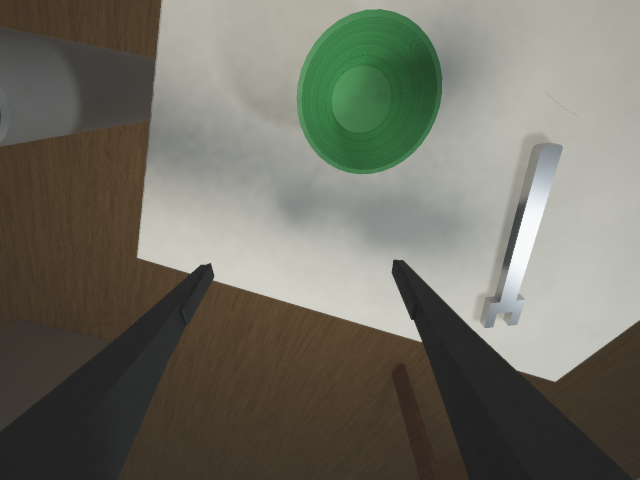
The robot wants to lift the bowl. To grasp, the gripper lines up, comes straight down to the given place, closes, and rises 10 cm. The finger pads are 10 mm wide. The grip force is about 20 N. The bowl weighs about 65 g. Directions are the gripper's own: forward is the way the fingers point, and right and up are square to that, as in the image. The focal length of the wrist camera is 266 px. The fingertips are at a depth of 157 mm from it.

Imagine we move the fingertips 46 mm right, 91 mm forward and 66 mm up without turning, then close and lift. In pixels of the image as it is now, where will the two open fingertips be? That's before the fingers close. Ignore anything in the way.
(294, 129) and (432, 126)

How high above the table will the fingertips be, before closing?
24 mm

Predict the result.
It's held firmly, and lifts cleanly.
